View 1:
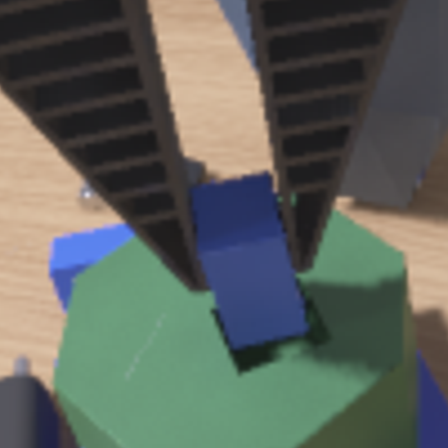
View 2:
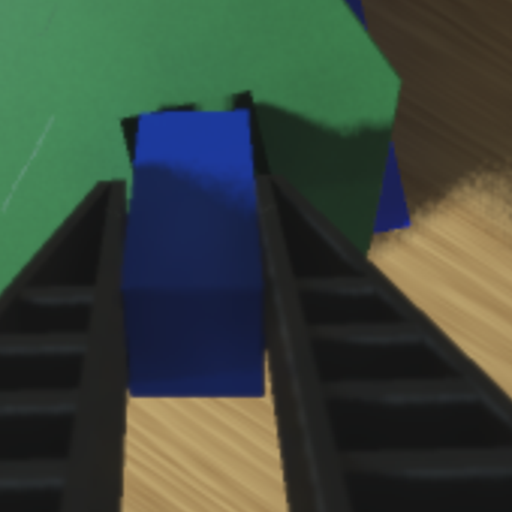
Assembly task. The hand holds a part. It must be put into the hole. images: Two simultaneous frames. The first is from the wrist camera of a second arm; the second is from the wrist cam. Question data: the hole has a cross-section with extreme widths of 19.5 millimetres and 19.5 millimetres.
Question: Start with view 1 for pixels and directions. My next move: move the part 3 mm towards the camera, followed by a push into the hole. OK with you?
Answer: Not yet. Tilt the part's back end 13° away from the camera, pivoting on its tip. Roll it 11° counterclockwise, as seen from its back end. Then make that move, and push it straight in.
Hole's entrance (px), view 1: (270, 324)
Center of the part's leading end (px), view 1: (264, 308)
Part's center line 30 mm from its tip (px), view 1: (239, 225)
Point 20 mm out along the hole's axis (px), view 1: (252, 251)
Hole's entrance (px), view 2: (200, 167)
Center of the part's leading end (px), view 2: (195, 155)
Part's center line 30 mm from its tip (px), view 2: (194, 314)
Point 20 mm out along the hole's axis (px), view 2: (201, 231)
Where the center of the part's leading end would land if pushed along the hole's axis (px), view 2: (195, 150)
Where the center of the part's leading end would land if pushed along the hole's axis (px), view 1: (265, 315)
